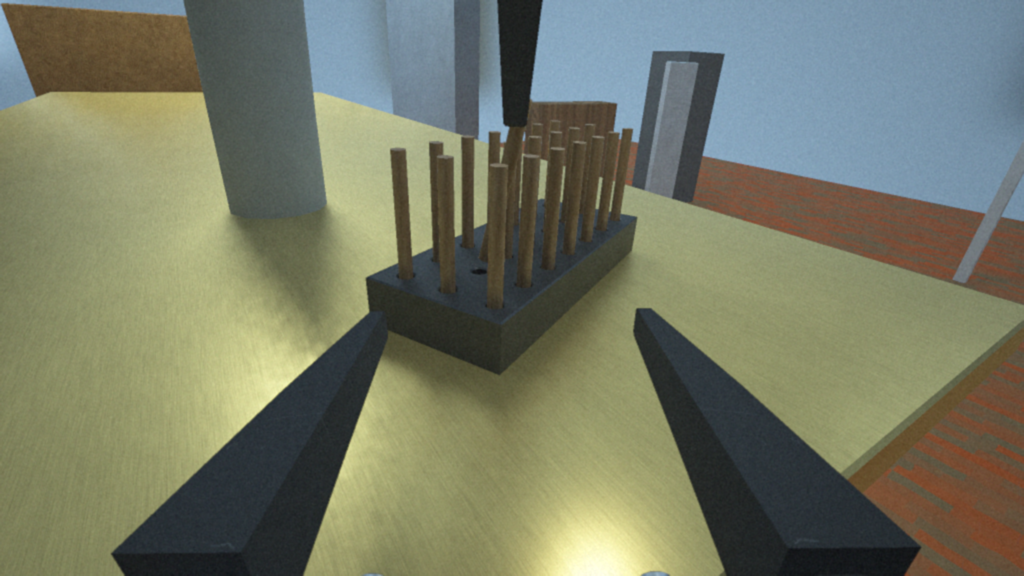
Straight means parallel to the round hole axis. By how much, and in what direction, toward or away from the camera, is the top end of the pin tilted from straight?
9° toward the camera
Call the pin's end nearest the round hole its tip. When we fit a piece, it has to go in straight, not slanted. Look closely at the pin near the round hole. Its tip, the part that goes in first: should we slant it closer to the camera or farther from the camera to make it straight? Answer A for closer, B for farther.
A
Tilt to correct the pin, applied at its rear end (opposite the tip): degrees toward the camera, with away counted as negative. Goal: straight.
-9°
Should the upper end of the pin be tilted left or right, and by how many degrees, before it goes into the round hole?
Left, 11 degrees
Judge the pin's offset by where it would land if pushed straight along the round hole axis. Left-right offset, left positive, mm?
-3 mm
